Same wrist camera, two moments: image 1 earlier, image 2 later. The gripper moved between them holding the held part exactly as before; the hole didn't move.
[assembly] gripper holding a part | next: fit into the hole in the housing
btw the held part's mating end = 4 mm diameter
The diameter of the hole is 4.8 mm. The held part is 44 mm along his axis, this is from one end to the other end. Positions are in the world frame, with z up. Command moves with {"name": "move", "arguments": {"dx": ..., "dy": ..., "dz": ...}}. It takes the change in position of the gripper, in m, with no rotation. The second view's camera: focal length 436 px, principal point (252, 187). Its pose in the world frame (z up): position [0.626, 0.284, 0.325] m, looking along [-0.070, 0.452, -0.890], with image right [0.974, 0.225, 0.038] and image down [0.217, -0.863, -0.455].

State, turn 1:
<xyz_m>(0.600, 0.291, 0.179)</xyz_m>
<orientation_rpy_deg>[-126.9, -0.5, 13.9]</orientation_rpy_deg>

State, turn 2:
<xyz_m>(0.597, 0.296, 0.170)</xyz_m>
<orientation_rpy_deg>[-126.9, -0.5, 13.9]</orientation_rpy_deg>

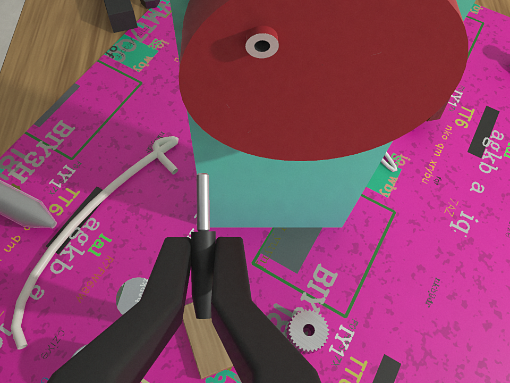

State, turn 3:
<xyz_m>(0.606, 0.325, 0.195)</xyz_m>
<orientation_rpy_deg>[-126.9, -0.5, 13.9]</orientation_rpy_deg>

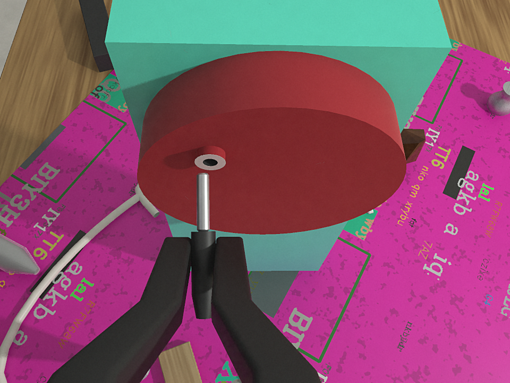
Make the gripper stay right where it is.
{"name": "move", "arguments": {"dx": 0.000, "dy": 0.000, "dz": 0.000}}
